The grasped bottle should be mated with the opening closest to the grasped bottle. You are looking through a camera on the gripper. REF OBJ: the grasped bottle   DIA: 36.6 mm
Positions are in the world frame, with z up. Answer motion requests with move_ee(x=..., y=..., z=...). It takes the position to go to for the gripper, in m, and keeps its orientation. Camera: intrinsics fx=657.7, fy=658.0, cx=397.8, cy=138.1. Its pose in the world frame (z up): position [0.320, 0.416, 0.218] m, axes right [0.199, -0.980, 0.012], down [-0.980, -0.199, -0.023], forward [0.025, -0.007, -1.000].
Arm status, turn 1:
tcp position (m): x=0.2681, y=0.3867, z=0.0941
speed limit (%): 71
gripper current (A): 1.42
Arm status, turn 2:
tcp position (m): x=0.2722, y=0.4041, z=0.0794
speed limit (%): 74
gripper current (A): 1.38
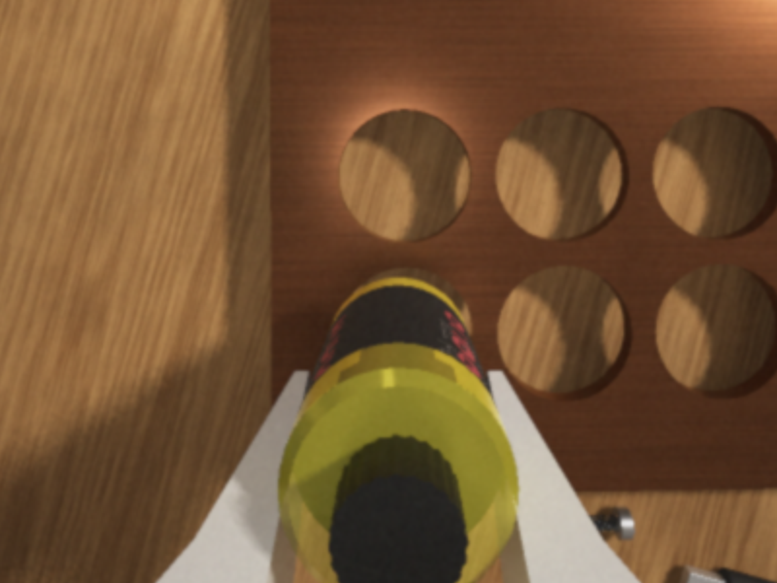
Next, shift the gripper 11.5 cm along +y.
move_ee(x=0.2722, y=0.5191, z=0.0794)
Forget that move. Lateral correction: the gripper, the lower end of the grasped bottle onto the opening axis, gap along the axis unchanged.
move_ee(x=0.2690, y=0.4007, z=0.0794)
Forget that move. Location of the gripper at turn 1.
x=0.2681, y=0.3867, z=0.0941
